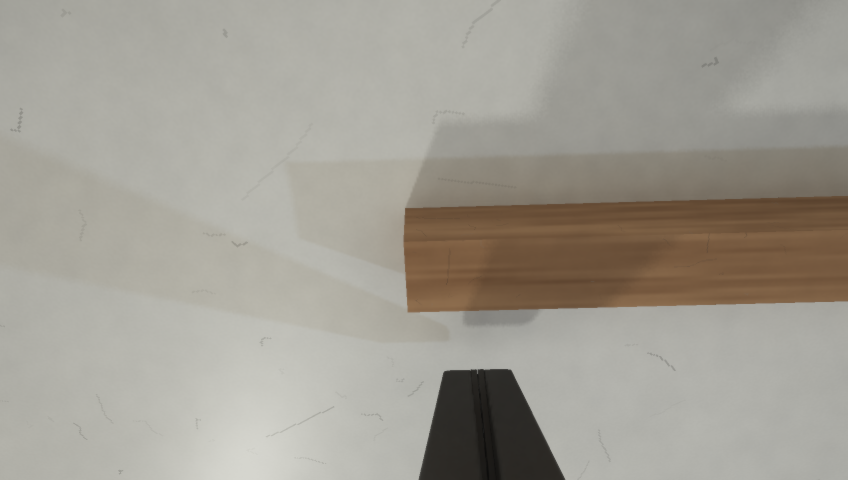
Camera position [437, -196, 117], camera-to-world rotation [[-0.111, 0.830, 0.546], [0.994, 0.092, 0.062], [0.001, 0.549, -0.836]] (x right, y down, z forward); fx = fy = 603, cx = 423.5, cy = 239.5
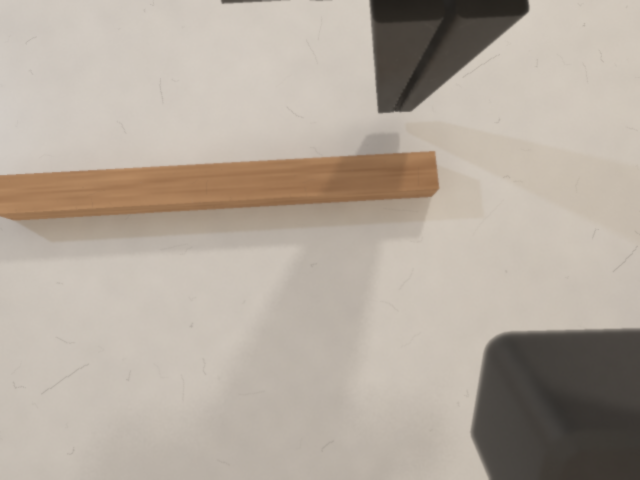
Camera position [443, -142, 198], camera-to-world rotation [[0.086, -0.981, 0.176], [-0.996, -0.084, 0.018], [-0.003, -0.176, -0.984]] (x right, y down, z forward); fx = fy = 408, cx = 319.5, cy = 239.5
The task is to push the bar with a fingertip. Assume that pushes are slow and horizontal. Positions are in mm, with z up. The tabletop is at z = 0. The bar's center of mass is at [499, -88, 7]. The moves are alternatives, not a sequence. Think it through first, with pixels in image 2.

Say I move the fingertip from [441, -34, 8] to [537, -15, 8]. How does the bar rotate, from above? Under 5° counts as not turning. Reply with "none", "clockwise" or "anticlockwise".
Center of mass: [220, 186]
Path: [88, 296] to [85, 102]
Looking along the push, its line passes 64 mm left of the center of mass.
Pushing on the left turns it clockwise.
Answer: clockwise

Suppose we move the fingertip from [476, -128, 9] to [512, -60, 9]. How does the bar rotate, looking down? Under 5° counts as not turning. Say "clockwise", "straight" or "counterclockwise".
Center of mass: [220, 186]
Path: [298, 238] to [166, 156]
Looking along the push, its line passes 2 mm left of the center of mass.
That leaves almost no lever to turn it.
Answer: straight
